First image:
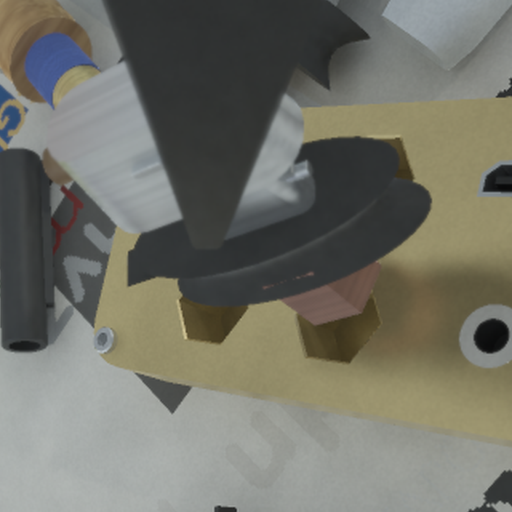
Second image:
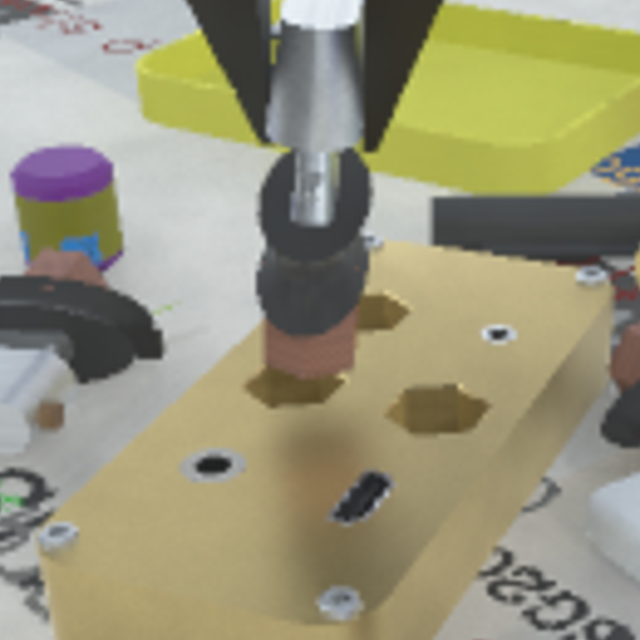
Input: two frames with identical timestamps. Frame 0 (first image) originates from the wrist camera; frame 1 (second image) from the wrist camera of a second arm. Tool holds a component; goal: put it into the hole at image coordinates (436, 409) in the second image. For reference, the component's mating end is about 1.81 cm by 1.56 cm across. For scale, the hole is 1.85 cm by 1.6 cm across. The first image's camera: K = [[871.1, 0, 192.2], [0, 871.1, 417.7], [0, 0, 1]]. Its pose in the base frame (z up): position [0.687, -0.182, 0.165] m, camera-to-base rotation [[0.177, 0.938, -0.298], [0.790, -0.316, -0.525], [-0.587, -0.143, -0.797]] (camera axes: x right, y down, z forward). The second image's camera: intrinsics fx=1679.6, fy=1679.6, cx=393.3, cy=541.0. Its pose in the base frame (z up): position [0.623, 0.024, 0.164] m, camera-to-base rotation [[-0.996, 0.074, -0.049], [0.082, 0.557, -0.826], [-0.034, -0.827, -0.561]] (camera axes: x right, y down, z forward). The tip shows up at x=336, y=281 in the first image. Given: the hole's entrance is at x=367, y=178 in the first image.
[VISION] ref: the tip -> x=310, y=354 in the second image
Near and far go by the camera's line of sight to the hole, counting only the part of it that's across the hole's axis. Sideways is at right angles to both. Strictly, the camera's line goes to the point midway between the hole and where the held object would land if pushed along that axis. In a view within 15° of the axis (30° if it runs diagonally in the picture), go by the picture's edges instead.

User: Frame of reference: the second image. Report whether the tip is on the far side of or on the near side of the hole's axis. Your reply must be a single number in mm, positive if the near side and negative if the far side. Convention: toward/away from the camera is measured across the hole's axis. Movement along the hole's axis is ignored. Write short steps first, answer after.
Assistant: The second image: tip at x=310, y=354, hole at x=436, y=409
The first image: tip at x=336, y=281, hole at x=367, y=178
Let g be the gap along the axis, d the offset away from the second image's camera, and s the offset to the right in the second image
s ≈ -21.5 mm
In the second image it looks 10.1 mm out along the axis: 0.87 g + 0.49 d + 0.02 s = 10.1
In the first image it looks 17.0 mm across the axis (down is positive): 0.86 d - 0.52 s = 17.0
Solving: g = 8.3 mm, d = 6.8 mm
Final answer: -6.8

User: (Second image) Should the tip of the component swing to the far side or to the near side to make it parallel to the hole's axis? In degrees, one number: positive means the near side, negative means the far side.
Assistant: 2

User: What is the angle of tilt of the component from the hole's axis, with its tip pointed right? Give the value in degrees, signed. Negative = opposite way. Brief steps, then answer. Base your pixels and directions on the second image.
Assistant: Tip at x=310, y=354
50 mm back along its center line: x=320, y=76
If it were straight, that would be at x=290, y=71
The difference has a component of 30.3 px right
At about 6.38 px/mm, that's 30.3 / 6.38 = 4.7 mm
Its rear end leans asin(4.7 / 50) = 5° that way, so its tip points left
Final answer: -5

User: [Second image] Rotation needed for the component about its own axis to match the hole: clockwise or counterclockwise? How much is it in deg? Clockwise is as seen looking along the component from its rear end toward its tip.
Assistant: 21° clockwise
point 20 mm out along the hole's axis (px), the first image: x=318, y=136
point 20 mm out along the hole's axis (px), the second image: x=434, y=304
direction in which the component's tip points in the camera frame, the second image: [-0.06, 0.80, 0.59]
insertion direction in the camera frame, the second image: [0.03, 0.83, 0.56]
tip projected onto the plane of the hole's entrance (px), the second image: x=312, y=395
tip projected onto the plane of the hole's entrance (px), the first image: x=356, y=293

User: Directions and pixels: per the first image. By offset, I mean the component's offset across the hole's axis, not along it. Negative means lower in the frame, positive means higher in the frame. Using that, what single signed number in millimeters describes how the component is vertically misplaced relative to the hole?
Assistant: -18.3 mm

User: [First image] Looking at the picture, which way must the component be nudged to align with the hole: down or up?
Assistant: Up
